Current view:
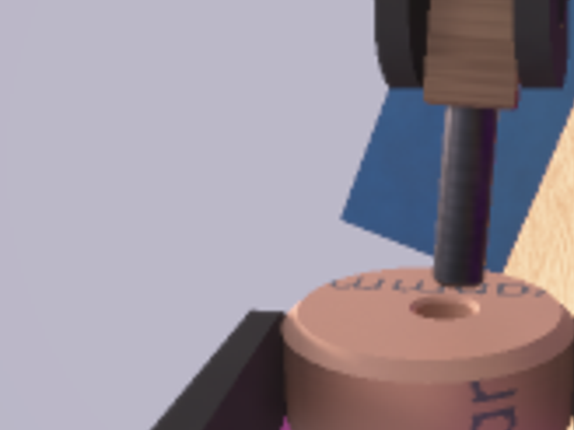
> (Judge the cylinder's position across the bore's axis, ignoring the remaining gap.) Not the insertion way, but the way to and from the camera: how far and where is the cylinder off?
5 mm too close to the camera
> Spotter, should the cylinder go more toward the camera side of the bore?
No
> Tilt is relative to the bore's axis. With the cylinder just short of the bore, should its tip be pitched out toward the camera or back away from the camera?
Back away from the camera
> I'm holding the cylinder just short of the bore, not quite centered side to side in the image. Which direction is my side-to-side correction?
Leftward.
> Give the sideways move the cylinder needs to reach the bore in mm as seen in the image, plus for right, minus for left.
-2 mm
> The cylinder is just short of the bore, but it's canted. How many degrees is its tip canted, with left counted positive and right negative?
+4°
